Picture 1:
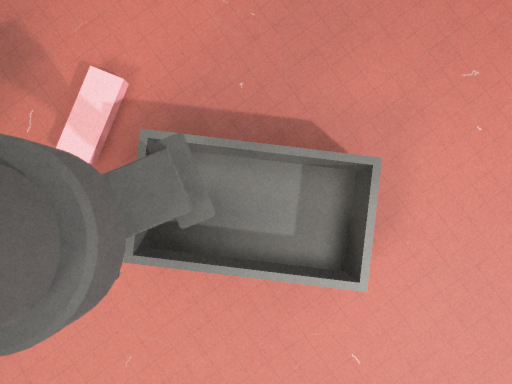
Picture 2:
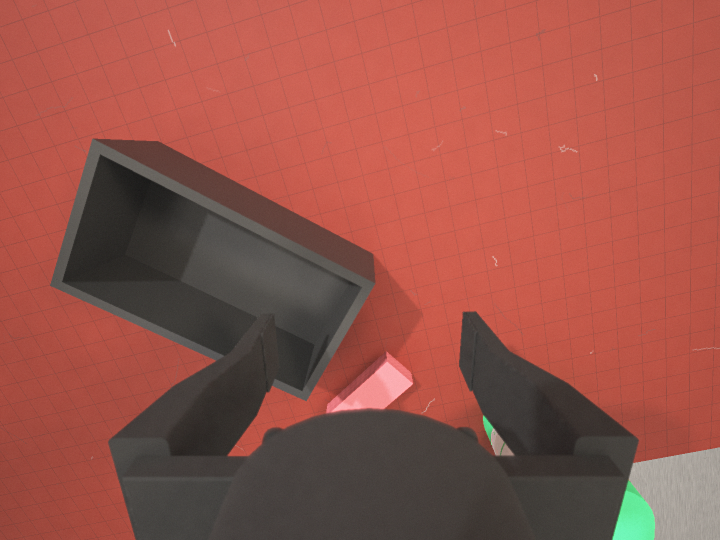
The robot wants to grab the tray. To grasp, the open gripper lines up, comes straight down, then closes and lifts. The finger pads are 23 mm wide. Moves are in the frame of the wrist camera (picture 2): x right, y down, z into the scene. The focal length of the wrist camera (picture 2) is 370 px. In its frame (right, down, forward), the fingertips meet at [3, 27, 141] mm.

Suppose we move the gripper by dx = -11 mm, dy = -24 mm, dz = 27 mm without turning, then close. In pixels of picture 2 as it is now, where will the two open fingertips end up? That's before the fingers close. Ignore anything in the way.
[266, 277] and [420, 275]

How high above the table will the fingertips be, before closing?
27 mm

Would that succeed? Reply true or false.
true

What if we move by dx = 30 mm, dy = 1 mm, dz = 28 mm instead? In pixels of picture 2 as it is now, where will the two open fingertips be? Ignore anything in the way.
[355, 332] and [509, 330]

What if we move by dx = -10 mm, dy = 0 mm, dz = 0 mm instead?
[250, 340] and [434, 339]

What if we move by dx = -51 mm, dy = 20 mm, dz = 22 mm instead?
[174, 375] and [331, 374]
